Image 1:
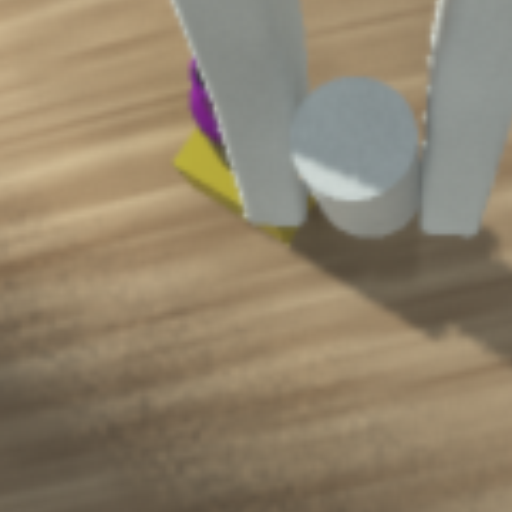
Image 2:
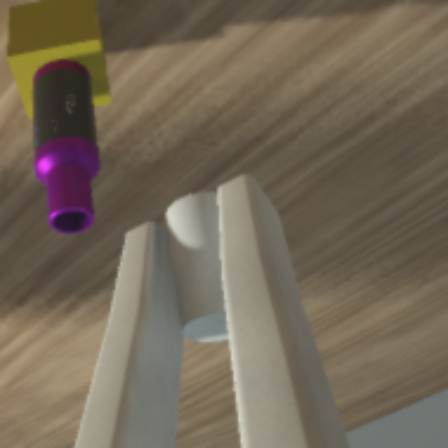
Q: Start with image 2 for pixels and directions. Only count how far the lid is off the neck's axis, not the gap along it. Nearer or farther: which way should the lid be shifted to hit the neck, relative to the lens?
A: Nearer
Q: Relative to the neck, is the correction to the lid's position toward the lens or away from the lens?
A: Toward the lens
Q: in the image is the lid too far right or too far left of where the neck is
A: too far right
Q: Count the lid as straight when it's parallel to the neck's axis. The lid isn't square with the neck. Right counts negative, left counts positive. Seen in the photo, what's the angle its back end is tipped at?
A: 3°
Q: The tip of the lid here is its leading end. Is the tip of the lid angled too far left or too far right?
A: Too far right
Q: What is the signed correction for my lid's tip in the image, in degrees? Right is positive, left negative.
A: -3°
